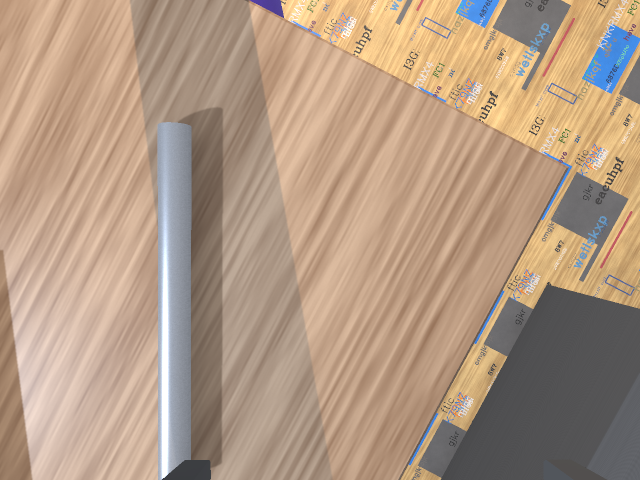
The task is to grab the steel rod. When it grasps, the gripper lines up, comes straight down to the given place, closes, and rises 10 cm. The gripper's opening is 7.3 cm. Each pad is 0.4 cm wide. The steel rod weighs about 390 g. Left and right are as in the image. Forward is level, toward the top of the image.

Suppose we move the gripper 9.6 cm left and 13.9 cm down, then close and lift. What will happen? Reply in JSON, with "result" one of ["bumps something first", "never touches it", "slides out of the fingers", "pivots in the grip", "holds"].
{"result": "never touches it"}
